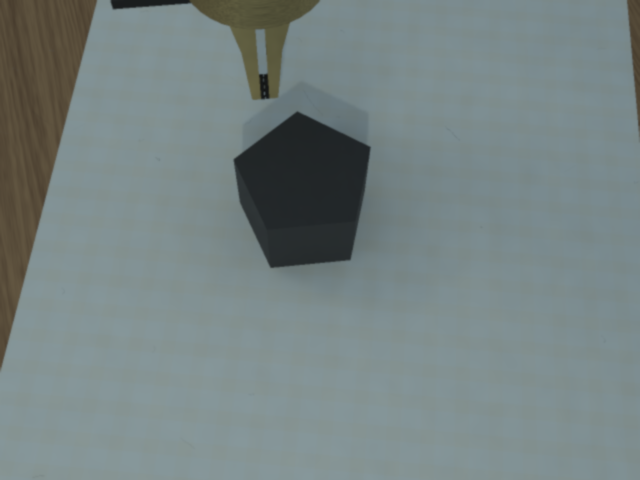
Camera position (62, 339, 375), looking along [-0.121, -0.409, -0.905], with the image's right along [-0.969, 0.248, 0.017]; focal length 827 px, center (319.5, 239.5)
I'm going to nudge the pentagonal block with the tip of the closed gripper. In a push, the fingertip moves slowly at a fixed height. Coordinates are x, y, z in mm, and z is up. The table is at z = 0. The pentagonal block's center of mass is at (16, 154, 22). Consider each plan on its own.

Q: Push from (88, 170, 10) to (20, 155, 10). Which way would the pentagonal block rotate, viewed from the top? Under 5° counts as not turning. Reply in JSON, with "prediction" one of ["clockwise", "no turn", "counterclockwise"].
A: {"prediction": "no turn"}

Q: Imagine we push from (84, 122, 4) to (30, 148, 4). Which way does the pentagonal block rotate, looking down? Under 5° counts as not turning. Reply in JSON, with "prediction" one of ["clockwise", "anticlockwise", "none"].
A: {"prediction": "none"}

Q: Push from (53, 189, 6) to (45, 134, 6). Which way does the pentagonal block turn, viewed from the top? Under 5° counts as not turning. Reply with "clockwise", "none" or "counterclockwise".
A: clockwise

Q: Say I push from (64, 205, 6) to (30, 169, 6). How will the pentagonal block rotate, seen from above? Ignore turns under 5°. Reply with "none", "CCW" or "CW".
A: none

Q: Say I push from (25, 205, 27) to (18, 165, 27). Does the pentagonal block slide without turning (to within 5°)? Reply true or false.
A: true

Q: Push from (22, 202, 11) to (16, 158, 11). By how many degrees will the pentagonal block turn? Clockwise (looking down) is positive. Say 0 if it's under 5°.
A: 0

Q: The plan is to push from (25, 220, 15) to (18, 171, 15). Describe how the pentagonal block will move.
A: It slides along with almost no turn.

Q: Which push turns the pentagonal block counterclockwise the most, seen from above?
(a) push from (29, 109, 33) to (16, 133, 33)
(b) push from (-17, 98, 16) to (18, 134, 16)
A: (b)
